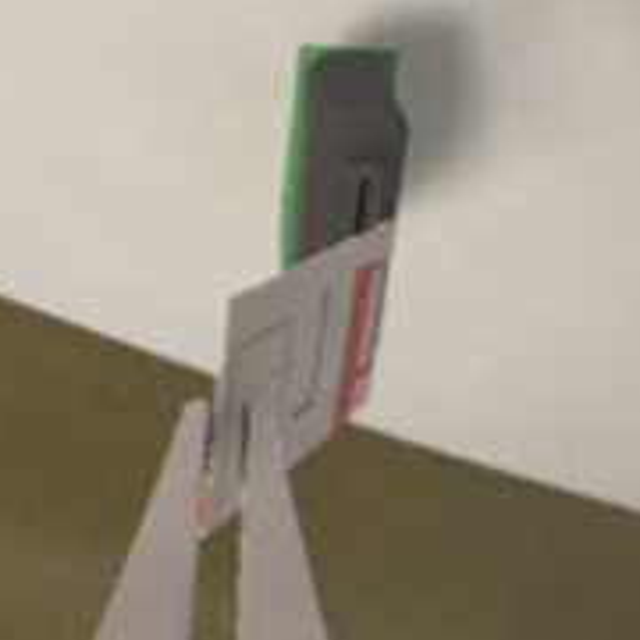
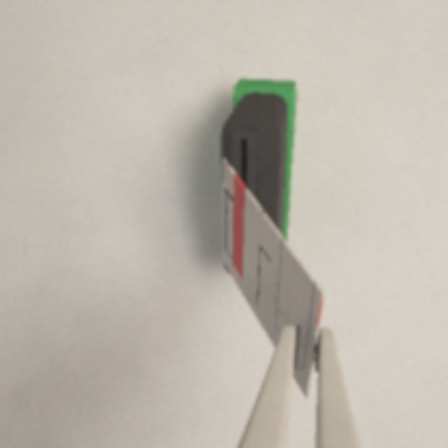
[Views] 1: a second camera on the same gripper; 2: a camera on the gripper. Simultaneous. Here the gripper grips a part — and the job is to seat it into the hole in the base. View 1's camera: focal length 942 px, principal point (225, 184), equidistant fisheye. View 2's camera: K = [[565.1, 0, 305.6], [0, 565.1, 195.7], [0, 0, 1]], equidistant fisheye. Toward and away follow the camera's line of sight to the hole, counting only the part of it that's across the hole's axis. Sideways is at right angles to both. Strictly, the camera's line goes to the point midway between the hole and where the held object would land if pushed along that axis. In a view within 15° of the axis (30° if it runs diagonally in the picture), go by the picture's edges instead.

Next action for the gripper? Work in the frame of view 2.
Swing the part's back end 32 degrees left, pivoting on its tip. Move the part 6 mm right. Then push it straight in.
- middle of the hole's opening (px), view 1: (354, 265)
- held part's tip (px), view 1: (382, 312)
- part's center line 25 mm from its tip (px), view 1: (344, 339)
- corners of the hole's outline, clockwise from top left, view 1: (360, 177), (369, 178), (348, 344), (340, 344)
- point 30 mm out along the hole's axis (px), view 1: (363, 317)
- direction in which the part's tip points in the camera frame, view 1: [0.53, -0.15, 0.84]
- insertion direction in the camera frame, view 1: [0.04, -0.39, 0.92]
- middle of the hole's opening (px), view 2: (243, 194)
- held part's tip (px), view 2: (223, 212)
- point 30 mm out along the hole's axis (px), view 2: (234, 222)
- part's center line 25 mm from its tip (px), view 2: (244, 245)
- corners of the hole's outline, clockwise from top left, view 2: (241, 138), (247, 139), (246, 246), (241, 246)
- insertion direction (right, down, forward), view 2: [0.04, -0.39, 0.92]
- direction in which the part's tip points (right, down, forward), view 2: [-0.46, -0.52, 0.72]
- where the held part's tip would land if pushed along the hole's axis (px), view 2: (231, 191)
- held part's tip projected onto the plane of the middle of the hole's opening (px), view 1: (373, 270)
